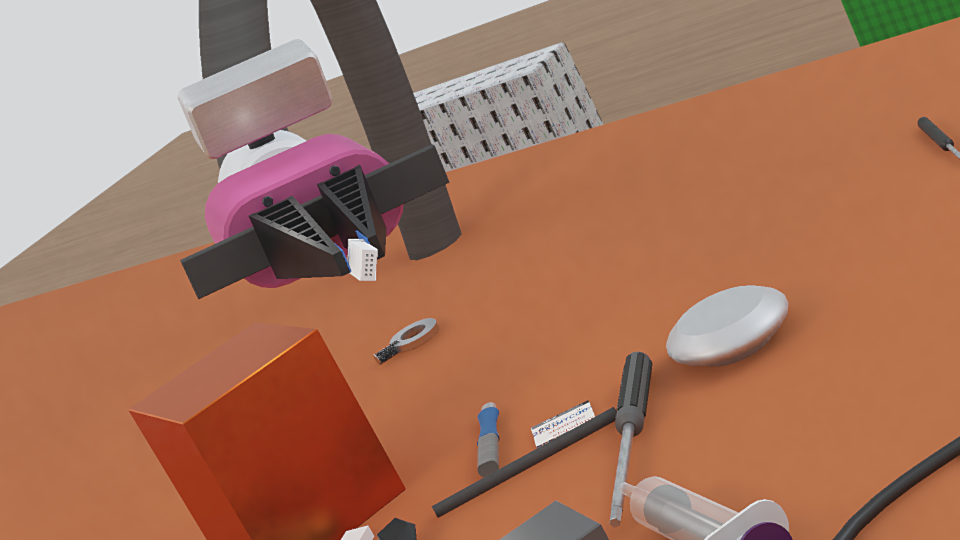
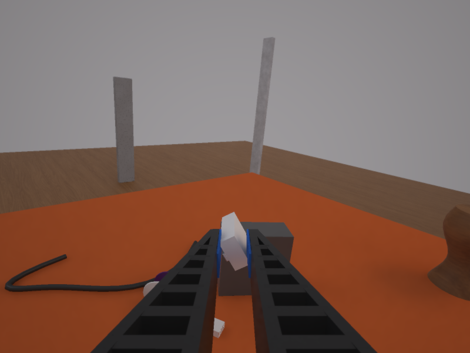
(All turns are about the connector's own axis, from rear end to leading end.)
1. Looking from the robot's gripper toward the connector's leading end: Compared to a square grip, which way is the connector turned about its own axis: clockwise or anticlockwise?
anticlockwise
